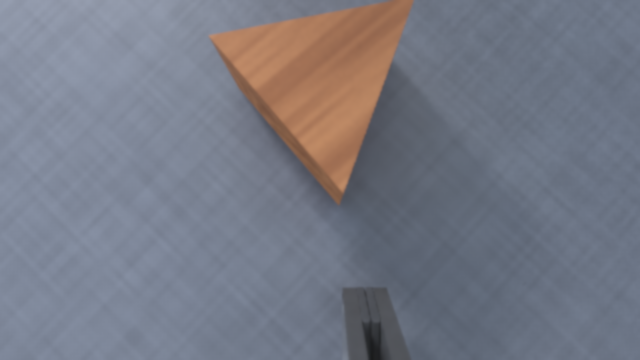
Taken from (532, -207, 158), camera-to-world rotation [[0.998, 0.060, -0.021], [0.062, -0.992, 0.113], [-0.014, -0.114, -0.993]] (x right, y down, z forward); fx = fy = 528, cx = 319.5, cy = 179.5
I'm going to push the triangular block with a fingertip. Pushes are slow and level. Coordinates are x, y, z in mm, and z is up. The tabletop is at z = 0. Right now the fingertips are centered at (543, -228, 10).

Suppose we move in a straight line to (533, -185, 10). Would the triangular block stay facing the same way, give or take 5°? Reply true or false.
true

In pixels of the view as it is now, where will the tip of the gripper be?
(334, 161)

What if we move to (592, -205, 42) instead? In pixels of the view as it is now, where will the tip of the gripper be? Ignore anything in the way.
(606, 246)

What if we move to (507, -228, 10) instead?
(232, 308)
